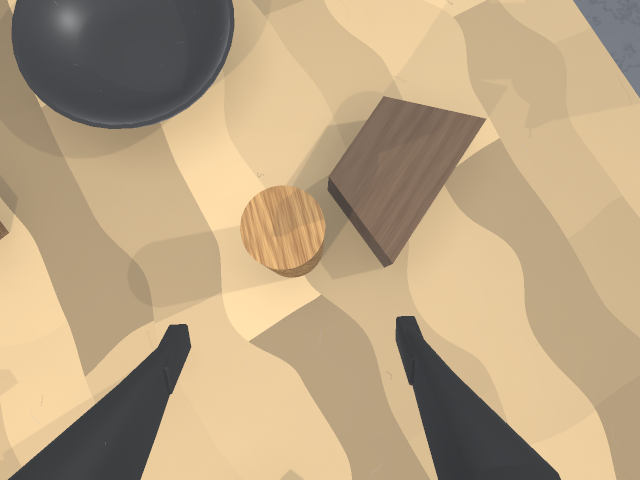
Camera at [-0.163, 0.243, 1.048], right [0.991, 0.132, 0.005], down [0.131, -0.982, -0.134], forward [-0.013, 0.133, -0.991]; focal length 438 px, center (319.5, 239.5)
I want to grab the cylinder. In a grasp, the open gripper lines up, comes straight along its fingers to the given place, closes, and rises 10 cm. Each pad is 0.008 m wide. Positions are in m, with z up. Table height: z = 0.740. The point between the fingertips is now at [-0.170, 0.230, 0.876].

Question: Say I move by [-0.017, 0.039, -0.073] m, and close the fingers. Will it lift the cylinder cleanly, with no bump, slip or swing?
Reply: Yes.
